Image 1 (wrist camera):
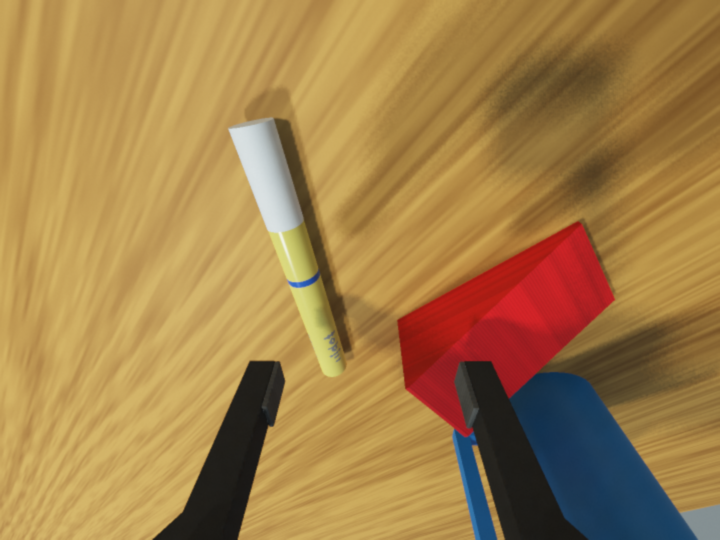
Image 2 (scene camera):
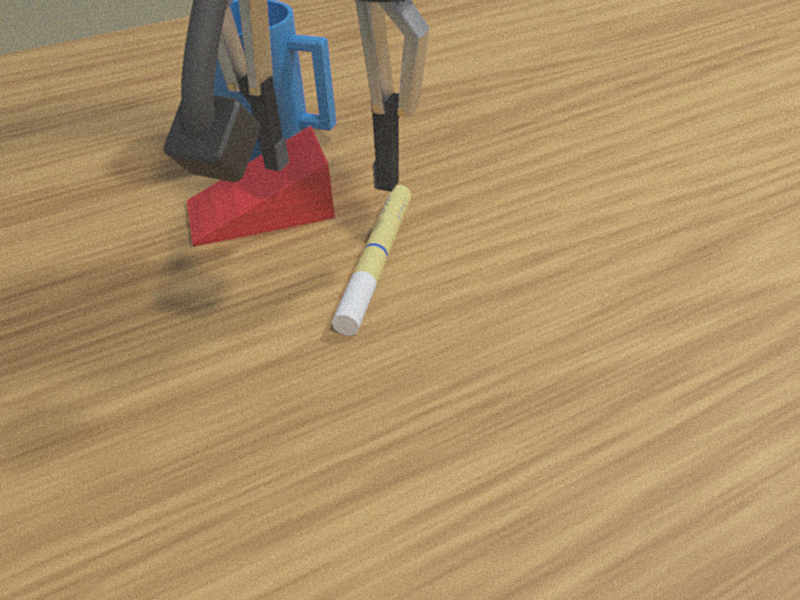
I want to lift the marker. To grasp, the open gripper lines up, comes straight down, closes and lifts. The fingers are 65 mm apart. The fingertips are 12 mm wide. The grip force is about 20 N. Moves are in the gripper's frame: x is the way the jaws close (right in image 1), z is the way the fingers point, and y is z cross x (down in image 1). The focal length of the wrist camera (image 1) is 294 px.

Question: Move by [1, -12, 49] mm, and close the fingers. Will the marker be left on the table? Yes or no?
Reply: Yes
